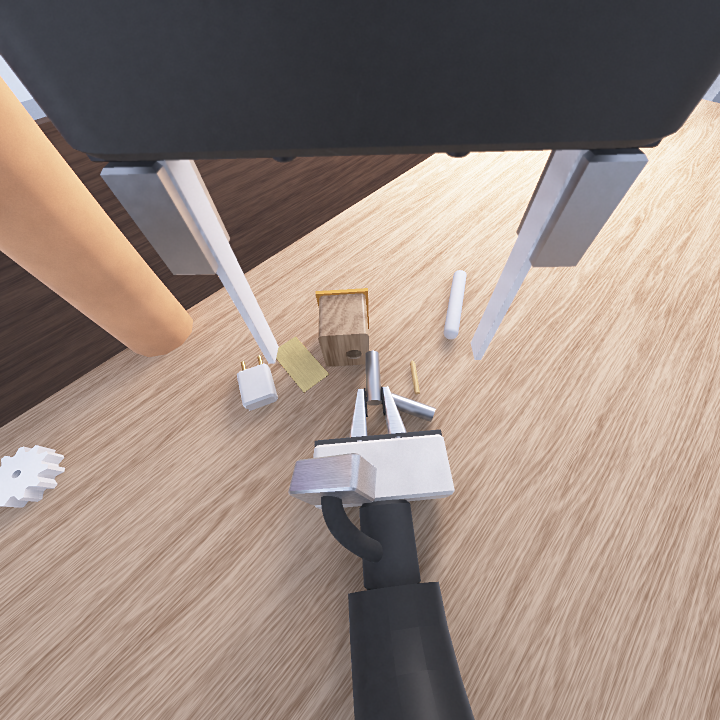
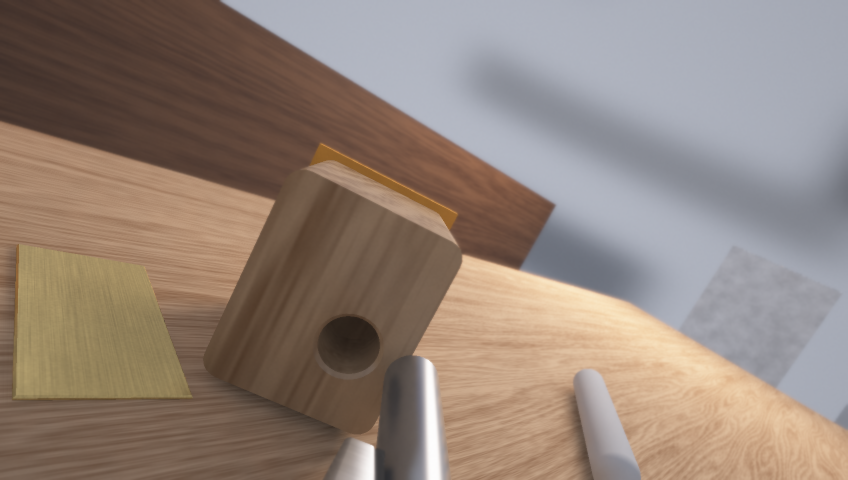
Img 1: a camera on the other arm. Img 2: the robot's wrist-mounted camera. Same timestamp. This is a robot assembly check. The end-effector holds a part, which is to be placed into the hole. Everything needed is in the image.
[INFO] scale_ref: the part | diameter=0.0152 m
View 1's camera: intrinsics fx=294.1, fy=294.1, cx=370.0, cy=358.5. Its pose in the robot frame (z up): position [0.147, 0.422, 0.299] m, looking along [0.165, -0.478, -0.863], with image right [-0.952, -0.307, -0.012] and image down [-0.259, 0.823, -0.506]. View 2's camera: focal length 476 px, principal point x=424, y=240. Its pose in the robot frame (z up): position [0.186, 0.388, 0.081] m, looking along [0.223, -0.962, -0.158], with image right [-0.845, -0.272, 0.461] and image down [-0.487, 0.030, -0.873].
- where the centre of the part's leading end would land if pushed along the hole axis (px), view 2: x=411, y=380
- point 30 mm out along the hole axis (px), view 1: x=355, y=379
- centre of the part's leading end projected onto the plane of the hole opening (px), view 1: x=372, y=354
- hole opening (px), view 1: x=354, y=354

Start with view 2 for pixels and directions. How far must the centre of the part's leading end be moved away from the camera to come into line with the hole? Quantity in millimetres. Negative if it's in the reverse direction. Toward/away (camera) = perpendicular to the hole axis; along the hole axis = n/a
-9

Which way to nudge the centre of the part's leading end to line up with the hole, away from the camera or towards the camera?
towards
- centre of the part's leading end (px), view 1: x=372, y=354
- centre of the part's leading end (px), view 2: x=411, y=380
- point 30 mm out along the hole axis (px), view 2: x=335, y=409
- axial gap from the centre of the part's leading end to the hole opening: 0 mm
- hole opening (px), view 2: x=348, y=347

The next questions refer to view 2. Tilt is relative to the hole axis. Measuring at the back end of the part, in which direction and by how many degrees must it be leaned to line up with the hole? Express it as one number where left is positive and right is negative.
-2°

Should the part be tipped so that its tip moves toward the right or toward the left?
Its tip should move toward the left.
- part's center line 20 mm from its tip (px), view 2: x=411, y=421
